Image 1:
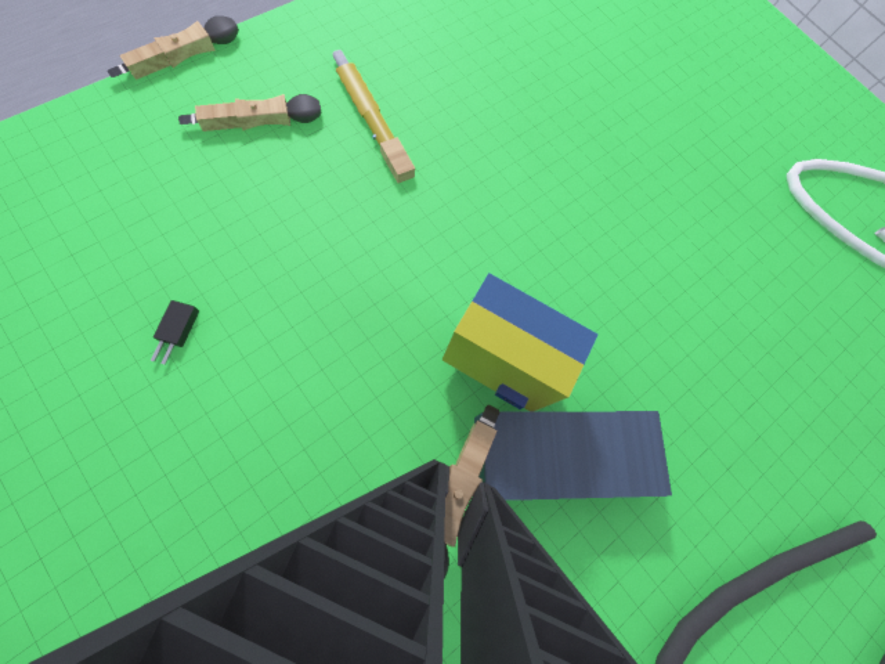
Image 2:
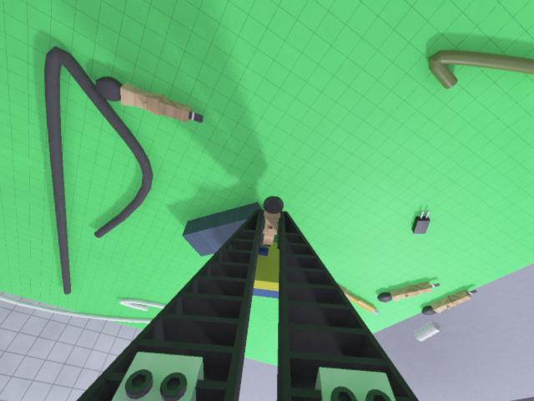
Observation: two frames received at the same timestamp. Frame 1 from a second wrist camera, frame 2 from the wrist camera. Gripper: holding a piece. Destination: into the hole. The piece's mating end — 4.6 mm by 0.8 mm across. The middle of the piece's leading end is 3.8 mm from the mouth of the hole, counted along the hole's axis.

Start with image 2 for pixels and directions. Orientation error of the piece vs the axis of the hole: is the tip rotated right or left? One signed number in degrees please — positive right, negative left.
2.0
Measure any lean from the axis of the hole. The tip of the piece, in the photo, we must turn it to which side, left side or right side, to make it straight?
left
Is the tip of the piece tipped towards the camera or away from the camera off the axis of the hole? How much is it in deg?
9.0° away
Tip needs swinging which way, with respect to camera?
Toward the camera.
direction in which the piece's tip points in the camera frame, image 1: [0.42, -0.78, 0.46]
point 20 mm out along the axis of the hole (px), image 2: (265, 231)
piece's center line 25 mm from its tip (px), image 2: (270, 226)
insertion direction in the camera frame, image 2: [-0.14, 0.74, 0.66]
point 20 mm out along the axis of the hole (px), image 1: (478, 460)
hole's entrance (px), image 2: (262, 249)
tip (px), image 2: (267, 245)
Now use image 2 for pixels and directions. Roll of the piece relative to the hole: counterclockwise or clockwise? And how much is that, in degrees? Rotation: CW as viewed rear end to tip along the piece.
Unclear from this view: somewhere between 29.0° clockwise and 15.0° counterclockwise. A closer look or another angle would help.
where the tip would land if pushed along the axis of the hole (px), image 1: (499, 396)
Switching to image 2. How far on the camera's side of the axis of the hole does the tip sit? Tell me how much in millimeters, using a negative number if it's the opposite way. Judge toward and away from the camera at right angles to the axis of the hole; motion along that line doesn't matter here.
-1.2
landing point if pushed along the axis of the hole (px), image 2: (266, 249)
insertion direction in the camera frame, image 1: [0.49, -0.81, 0.31]
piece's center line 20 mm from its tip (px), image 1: (467, 467)
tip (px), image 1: (493, 407)
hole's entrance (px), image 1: (508, 401)
